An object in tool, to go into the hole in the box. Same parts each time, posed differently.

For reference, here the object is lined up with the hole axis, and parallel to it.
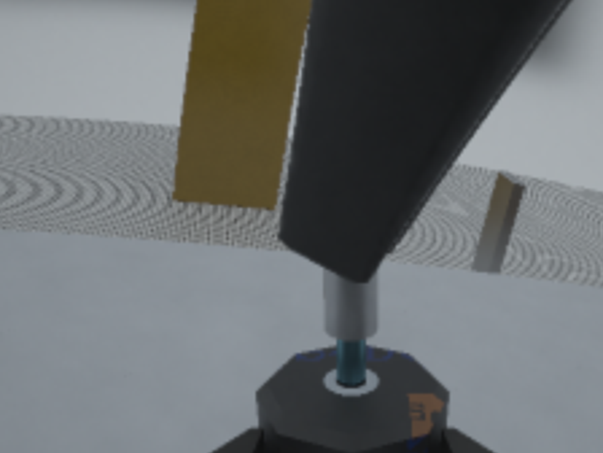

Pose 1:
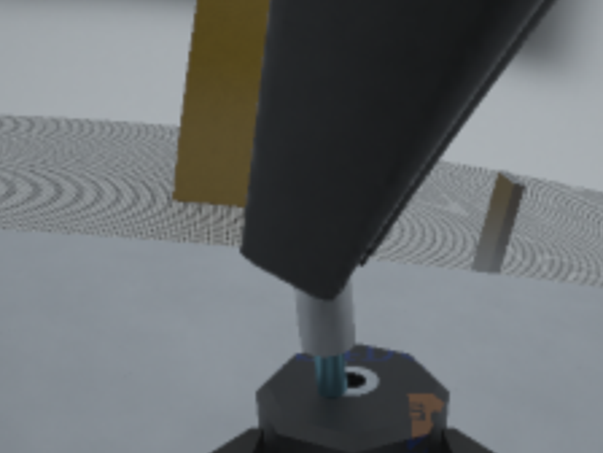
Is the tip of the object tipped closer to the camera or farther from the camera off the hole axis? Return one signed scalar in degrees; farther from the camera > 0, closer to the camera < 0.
+3

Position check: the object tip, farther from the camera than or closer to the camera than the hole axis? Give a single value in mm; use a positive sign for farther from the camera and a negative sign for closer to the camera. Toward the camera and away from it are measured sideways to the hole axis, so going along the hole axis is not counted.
-4.8

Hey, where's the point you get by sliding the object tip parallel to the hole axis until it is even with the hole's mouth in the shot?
(332, 394)

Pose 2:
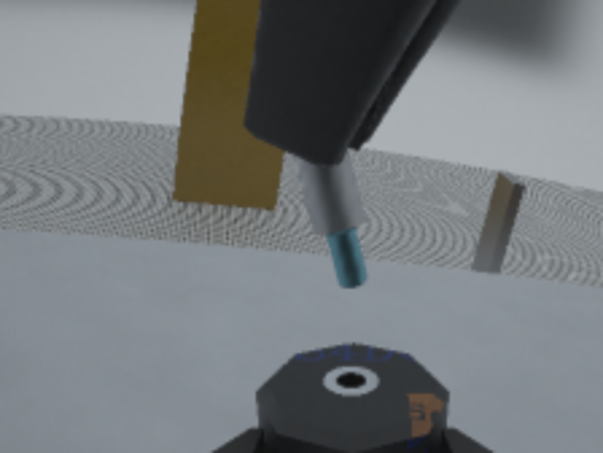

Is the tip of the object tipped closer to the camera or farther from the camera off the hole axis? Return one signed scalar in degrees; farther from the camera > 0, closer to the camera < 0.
-8

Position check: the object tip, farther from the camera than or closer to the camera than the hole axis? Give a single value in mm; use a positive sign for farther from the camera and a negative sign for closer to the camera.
+2.0

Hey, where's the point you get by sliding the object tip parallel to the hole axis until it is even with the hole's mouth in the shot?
(354, 375)

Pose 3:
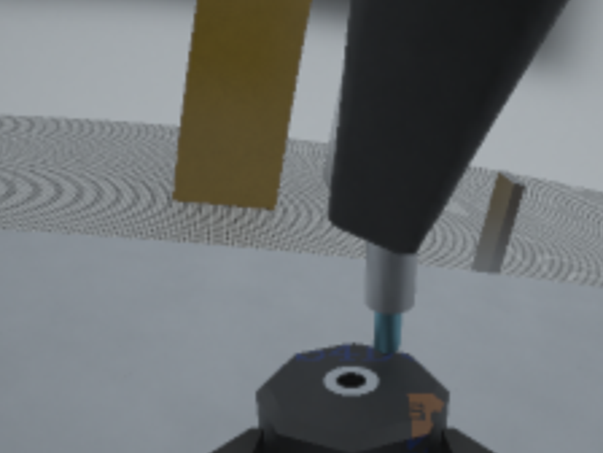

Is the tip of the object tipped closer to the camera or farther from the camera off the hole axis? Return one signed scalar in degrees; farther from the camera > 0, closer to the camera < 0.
+4

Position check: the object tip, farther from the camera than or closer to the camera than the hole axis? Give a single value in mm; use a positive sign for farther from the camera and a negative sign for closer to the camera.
+9.7

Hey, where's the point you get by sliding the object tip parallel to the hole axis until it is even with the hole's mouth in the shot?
(386, 356)

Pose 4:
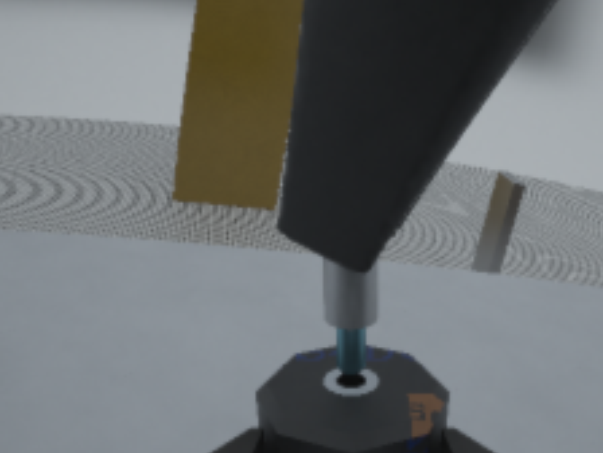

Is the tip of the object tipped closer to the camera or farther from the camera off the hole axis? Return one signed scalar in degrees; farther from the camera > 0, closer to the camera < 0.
0

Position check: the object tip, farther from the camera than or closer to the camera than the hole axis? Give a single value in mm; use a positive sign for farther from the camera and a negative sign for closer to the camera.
0.0

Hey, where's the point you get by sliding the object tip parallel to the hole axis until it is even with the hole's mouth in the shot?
(350, 380)

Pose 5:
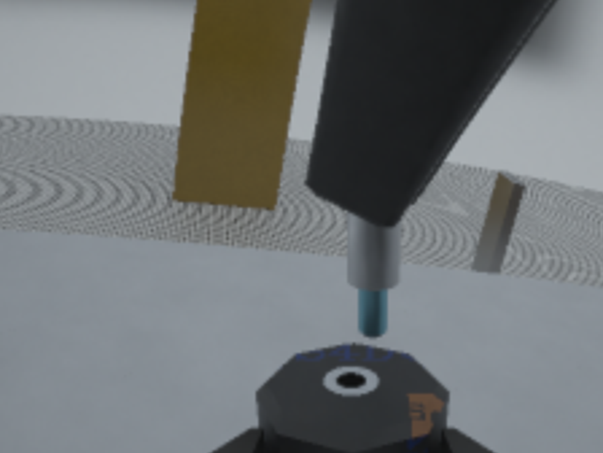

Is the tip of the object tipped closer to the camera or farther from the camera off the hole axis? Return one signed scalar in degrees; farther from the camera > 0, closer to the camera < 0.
0

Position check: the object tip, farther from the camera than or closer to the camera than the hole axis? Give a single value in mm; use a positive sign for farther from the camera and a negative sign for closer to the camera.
+4.6

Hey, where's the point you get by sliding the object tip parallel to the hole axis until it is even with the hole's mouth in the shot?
(372, 368)

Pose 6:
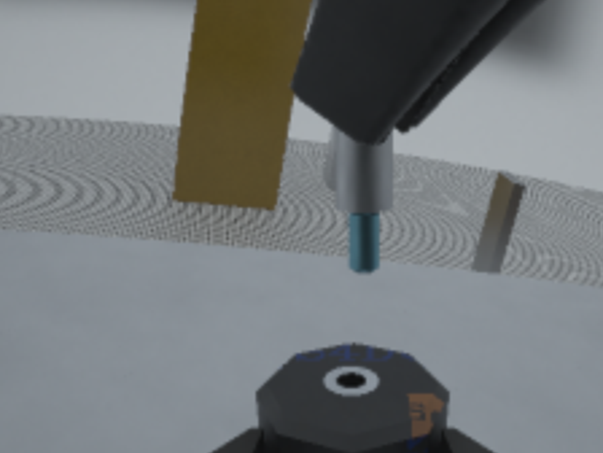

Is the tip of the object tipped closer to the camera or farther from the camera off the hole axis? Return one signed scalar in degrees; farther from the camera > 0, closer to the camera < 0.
-8

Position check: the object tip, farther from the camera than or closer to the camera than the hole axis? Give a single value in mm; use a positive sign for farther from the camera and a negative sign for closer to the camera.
-0.6

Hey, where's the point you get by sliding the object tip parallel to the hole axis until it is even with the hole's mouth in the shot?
(363, 382)

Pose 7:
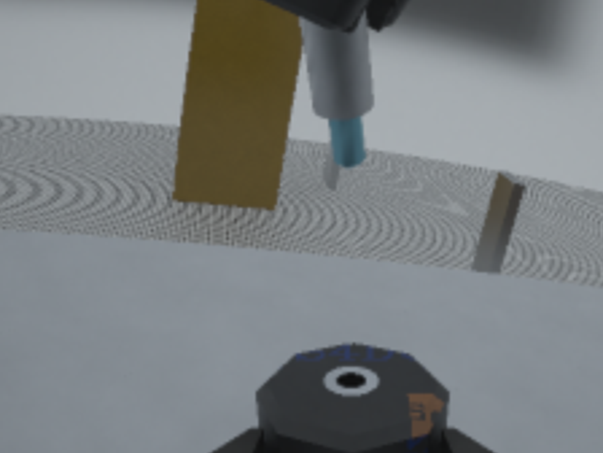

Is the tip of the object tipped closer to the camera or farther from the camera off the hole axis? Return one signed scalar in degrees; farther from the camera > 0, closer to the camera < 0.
+21

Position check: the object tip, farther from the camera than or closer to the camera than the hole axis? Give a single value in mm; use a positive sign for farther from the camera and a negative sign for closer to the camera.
+2.4

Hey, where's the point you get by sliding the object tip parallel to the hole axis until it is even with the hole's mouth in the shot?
(350, 374)
